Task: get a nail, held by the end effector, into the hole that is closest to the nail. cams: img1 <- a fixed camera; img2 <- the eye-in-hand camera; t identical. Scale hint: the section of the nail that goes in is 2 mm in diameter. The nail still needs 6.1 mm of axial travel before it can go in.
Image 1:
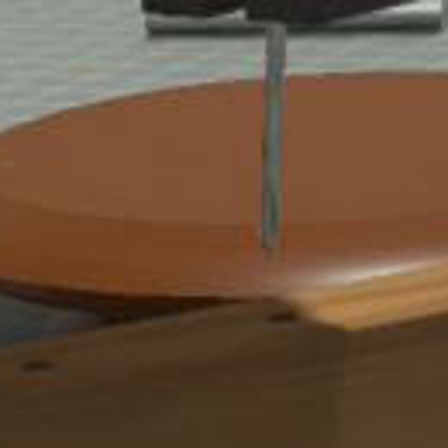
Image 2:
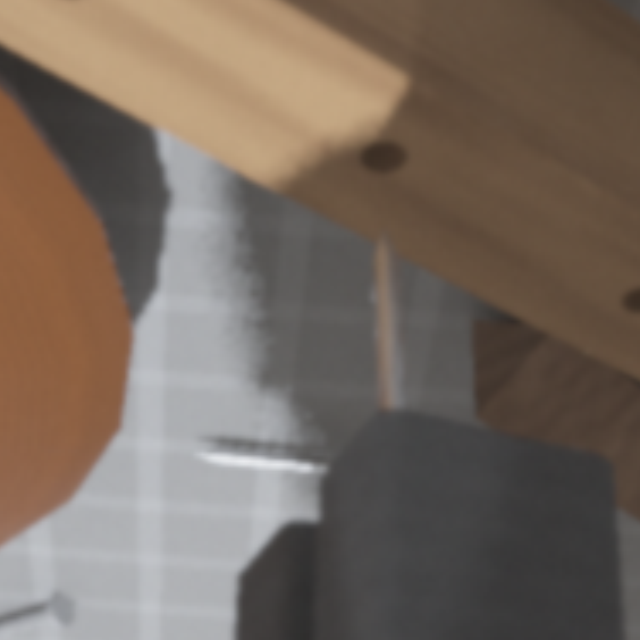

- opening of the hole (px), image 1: (281, 318)
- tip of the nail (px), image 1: (267, 261)
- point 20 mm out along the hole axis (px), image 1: (276, 130)
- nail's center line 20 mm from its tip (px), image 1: (274, 72)
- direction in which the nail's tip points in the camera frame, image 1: [0.01, 0.85, 0.53]
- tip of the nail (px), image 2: (384, 231)
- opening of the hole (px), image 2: (383, 156)
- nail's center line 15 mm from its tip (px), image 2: (392, 387)
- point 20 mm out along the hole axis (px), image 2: (384, 374)
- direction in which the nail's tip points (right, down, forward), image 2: [-0.05, -0.63, 0.78]
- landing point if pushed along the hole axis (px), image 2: (383, 169)
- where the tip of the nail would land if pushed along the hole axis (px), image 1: (269, 317)

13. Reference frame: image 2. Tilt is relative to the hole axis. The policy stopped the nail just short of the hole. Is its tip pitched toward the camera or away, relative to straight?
Its tip is pitched away from the camera.

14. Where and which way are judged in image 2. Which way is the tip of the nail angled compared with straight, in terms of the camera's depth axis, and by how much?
Away from the camera, 5°

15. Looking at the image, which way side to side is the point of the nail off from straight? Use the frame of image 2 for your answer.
Left

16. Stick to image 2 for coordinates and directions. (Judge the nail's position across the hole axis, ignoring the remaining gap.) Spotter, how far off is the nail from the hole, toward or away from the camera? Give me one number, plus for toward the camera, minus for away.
-1.5 mm

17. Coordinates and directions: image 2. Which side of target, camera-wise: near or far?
Far.

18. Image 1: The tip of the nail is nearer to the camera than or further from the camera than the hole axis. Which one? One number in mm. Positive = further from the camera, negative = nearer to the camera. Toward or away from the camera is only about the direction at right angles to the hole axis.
0.5
